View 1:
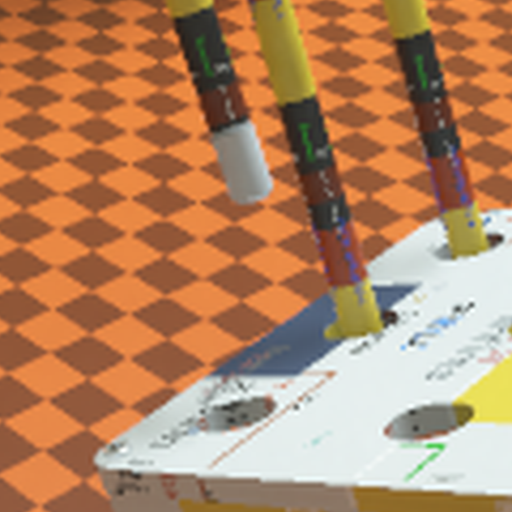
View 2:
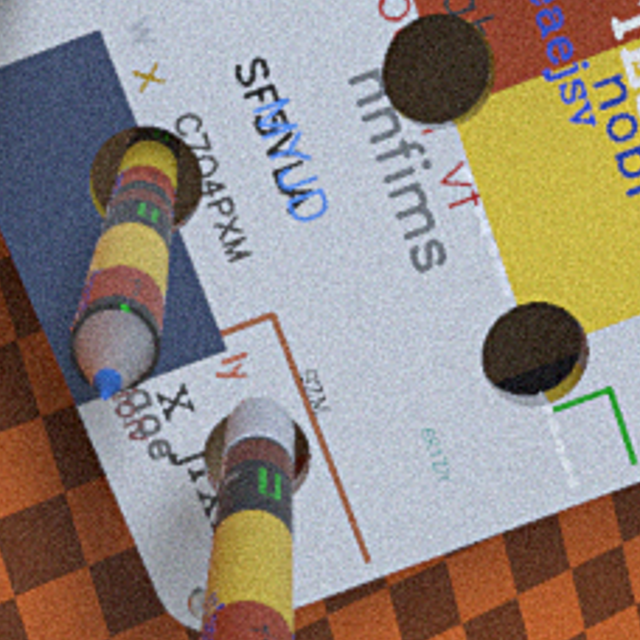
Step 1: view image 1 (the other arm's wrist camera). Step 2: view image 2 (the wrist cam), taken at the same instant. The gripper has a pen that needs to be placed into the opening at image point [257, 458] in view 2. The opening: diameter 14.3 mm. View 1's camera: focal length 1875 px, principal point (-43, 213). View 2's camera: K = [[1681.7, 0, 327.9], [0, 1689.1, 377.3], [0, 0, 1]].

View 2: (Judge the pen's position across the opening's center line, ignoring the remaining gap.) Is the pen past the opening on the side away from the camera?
No
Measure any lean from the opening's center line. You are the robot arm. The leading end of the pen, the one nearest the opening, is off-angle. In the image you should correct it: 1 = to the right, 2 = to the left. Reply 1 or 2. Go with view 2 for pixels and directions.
2
